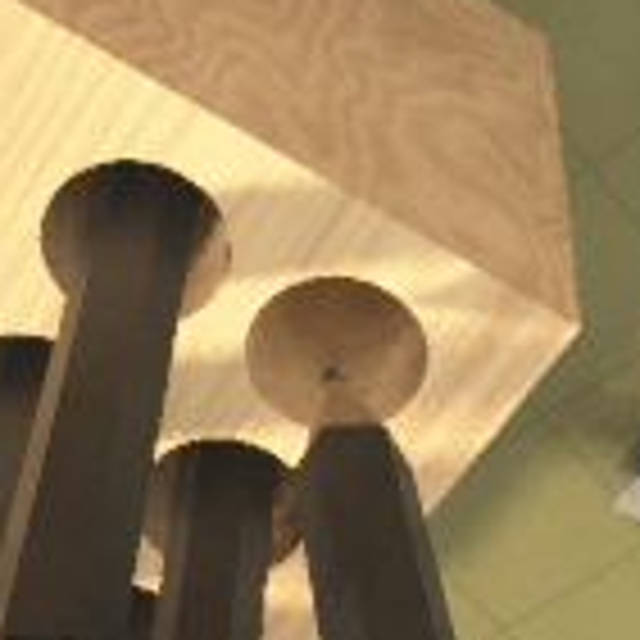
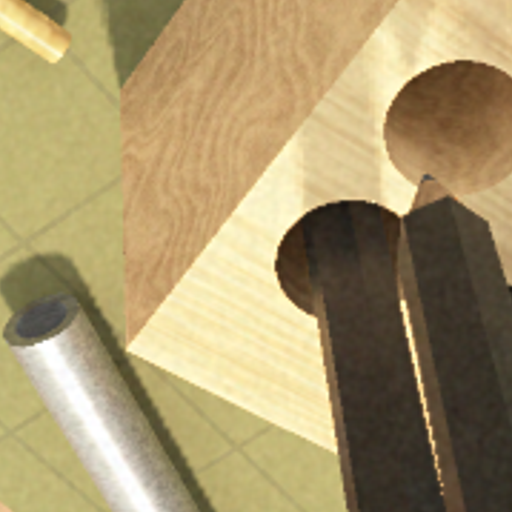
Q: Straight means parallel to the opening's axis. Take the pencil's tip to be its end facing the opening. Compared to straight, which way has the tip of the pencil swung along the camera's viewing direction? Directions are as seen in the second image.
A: Away from the camera
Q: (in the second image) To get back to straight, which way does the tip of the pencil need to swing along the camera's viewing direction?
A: Toward the camera
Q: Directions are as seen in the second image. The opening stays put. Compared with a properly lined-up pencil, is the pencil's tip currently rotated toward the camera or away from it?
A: The tip is rotated 8° away from the camera.
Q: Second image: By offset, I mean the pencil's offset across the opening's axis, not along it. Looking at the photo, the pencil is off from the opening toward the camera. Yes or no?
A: Yes
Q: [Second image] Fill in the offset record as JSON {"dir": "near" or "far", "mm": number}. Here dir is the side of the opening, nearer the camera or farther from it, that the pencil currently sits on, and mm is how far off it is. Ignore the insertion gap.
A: {"dir": "near", "mm": 1.6}
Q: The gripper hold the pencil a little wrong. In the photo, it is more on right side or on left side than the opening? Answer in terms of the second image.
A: Left side
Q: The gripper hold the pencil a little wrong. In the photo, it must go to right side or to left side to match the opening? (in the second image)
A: Right side
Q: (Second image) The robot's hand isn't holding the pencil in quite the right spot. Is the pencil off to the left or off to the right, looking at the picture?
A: It's off to the left.
